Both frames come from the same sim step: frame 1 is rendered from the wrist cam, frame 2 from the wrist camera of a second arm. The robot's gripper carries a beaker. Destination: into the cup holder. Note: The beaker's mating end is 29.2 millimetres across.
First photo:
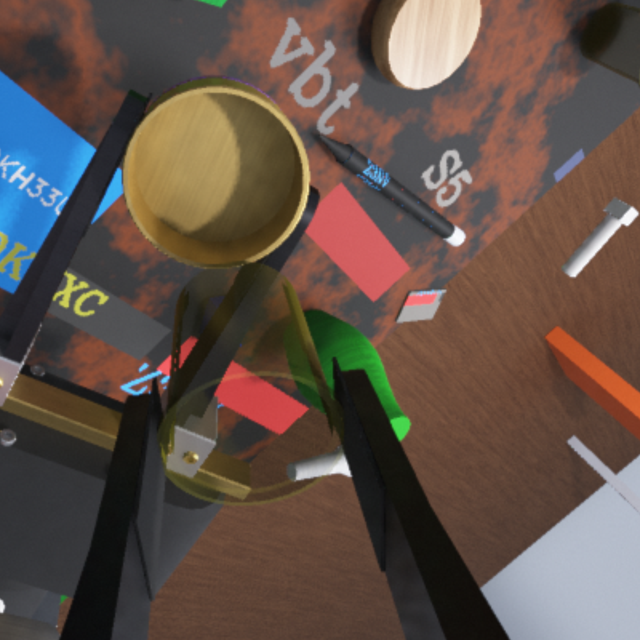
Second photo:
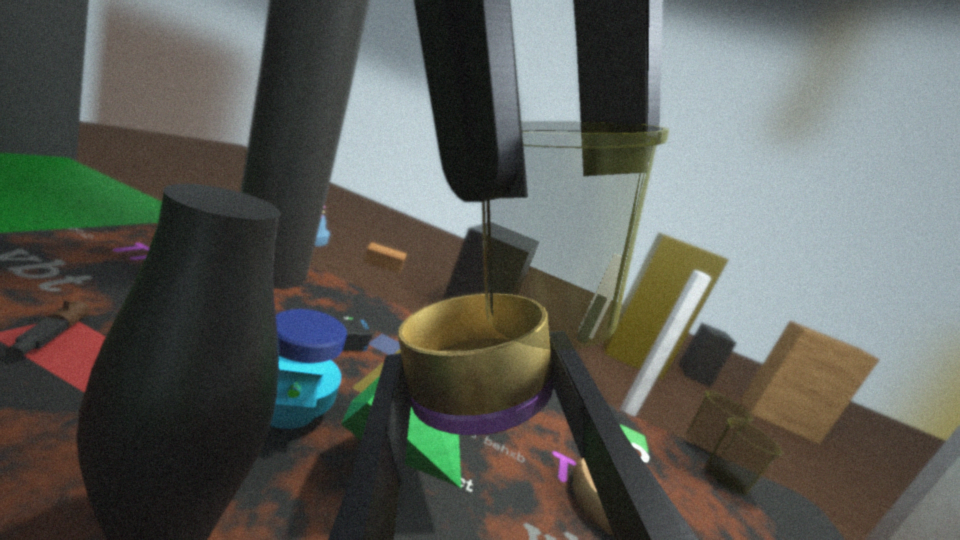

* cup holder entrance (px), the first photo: (216, 182)
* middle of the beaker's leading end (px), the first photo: (237, 313)
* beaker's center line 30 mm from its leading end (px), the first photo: (248, 405)
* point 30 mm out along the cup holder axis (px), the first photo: (219, 223)
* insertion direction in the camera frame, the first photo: [-0.08, -0.39, 0.92]
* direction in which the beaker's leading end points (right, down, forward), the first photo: [-0.10, -0.55, 0.83]
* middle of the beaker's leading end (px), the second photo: (549, 312)
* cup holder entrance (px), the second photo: (472, 318)
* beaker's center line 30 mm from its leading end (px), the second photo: (561, 179)
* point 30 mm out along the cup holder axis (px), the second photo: (457, 215)
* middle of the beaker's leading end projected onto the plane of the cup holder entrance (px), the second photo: (552, 345)
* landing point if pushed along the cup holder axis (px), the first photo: (236, 298)
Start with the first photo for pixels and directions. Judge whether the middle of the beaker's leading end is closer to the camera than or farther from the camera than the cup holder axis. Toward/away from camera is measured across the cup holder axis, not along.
farther
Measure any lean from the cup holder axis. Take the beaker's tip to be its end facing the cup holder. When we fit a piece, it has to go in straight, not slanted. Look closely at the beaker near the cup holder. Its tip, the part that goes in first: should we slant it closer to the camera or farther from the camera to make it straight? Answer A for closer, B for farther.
B
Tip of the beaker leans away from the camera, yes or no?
No
